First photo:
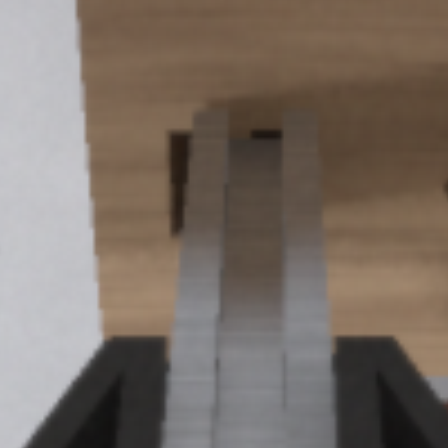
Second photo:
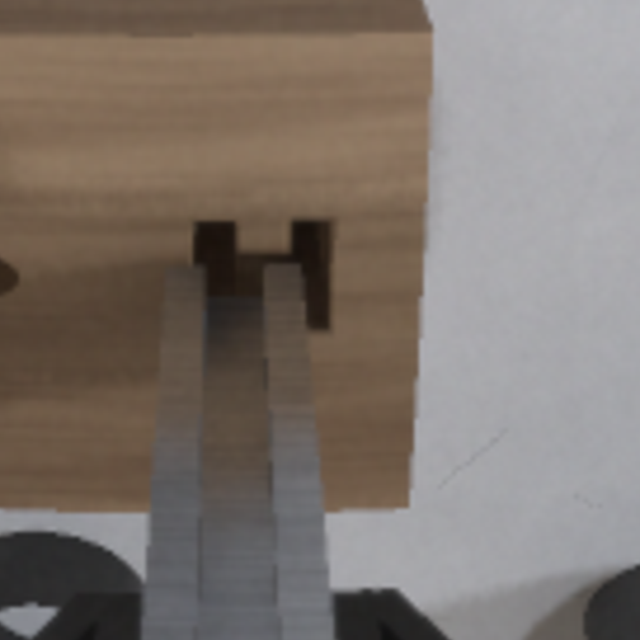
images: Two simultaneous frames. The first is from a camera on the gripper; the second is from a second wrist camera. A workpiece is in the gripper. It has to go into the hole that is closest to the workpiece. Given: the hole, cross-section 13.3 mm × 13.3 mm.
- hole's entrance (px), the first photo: (231, 186)
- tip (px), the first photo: (255, 161)
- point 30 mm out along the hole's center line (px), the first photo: (224, 344)
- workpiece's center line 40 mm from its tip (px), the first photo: (252, 386)
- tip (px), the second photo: (234, 319)
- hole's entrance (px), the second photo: (261, 279)
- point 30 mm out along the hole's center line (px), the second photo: (270, 472)
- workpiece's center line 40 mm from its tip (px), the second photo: (237, 601)
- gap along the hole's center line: 1 mm
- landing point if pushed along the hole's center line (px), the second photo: (234, 311)
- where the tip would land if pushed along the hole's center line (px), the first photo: (255, 155)
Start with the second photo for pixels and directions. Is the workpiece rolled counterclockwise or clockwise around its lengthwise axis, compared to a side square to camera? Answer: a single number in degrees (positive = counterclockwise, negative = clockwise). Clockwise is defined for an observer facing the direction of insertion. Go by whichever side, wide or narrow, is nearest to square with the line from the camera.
0
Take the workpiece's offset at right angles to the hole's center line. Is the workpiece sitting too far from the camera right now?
Yes
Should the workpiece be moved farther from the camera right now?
No
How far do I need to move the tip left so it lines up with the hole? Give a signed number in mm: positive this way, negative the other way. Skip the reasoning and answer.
-3
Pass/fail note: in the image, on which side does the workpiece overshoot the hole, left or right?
Left
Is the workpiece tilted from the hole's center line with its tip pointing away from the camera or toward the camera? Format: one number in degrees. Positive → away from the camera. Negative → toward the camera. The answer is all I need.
0
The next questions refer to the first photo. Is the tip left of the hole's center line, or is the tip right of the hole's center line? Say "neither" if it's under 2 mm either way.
right
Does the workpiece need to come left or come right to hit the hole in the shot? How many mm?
Left, 3 mm
